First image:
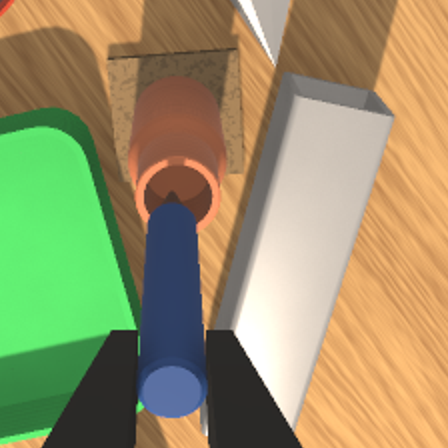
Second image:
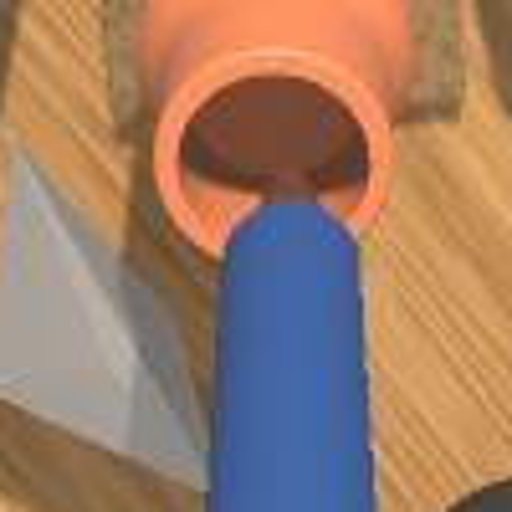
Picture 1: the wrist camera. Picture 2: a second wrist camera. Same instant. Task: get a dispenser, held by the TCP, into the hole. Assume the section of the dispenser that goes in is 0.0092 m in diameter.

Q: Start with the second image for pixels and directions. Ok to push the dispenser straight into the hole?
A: Yes. It's lined up and straight, so push it straight in.
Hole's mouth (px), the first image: (178, 197)
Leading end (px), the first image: (172, 194)
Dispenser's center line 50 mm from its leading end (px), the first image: (172, 289)
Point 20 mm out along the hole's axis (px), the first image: (178, 230)
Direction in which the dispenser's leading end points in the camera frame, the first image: [0.00, -0.34, 0.94]
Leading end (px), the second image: (290, 174)
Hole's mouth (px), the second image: (273, 164)
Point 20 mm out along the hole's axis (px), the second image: (271, 257)
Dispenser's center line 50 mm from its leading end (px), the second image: (290, 447)
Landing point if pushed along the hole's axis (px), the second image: (290, 174)
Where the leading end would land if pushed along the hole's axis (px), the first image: (172, 194)
